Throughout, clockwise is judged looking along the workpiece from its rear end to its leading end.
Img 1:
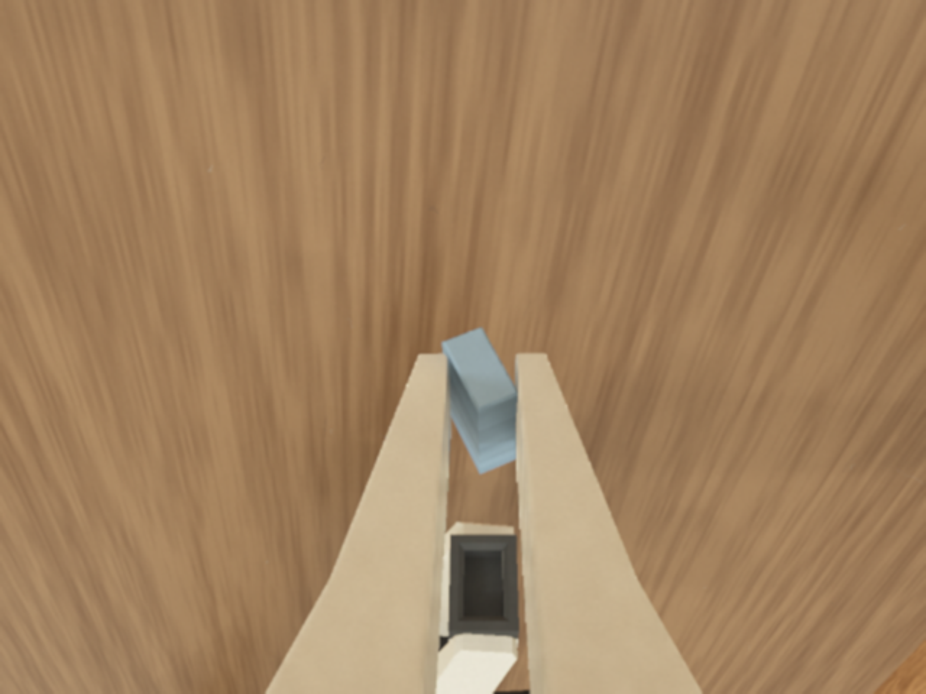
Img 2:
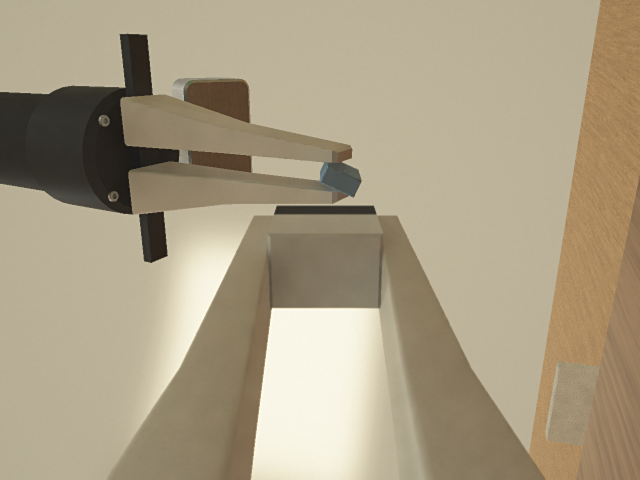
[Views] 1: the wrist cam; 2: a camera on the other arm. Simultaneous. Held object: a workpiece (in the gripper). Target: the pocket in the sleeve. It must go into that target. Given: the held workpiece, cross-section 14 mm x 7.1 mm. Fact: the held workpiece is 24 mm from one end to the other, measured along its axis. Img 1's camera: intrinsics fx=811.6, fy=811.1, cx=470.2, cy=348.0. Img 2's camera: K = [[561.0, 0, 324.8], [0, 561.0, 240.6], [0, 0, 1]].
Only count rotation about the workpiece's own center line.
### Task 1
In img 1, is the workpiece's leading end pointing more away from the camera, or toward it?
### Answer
away

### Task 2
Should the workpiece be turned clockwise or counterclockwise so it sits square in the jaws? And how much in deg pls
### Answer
25° clockwise
